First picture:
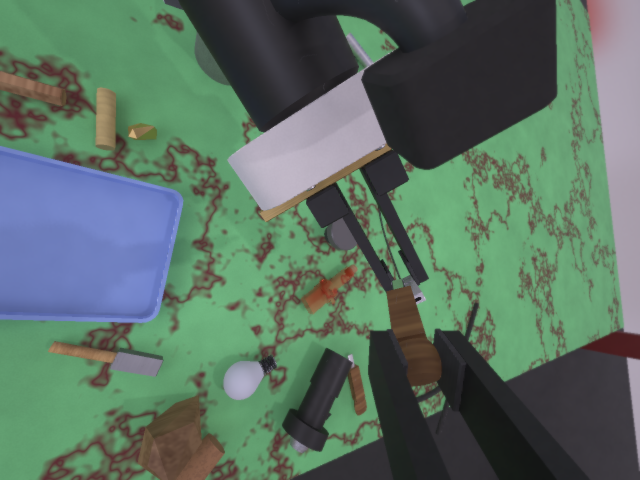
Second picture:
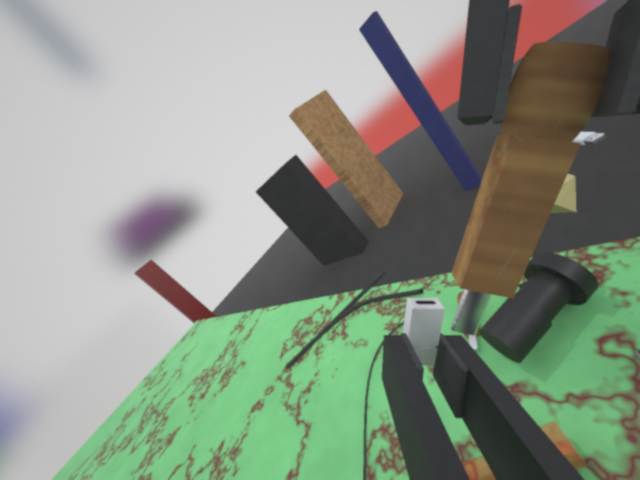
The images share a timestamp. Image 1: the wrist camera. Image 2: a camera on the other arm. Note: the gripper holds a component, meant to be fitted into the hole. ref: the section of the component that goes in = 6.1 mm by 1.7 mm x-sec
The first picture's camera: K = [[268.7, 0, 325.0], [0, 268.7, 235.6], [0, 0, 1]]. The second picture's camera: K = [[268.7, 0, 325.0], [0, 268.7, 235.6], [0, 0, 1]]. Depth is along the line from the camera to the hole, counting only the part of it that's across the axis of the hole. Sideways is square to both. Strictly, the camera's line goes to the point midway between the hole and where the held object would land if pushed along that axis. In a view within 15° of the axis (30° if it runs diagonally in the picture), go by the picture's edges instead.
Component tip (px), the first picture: (397, 281)
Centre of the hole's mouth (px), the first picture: (415, 300)
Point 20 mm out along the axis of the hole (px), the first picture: (428, 322)
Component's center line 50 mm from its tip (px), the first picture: (413, 353)
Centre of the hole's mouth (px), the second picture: (425, 302)
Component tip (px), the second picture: (462, 331)
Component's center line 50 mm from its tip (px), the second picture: (544, 115)
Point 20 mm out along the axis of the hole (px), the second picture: (434, 242)
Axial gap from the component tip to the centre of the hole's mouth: 2.3 mm
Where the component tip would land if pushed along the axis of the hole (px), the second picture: (461, 338)
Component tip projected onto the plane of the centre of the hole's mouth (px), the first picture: (396, 279)
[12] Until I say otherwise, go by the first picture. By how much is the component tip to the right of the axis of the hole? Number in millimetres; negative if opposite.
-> -3.4
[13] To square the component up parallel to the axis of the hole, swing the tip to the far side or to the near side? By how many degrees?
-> 0.0 deg
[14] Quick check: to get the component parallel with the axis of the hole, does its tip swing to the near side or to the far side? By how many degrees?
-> 0.0 deg
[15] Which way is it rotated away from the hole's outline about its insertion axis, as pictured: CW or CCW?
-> CW
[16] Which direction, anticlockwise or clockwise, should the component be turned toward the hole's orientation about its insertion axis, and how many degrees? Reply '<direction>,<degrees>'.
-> anticlockwise,9.3
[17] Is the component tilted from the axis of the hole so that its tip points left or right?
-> Right
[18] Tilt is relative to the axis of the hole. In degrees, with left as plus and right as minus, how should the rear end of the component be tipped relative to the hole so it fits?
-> -7.2°
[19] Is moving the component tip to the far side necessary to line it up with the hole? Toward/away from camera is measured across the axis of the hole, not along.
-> Yes
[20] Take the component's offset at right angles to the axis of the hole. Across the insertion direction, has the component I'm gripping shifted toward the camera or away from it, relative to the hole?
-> It has shifted toward the camera.
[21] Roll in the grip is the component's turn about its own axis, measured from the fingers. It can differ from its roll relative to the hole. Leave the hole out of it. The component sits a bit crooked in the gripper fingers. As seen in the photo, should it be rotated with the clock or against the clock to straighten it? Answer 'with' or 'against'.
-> with
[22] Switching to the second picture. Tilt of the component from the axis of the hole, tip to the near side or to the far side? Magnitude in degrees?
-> Near side, 3.4 deg
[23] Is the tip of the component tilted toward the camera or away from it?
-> toward
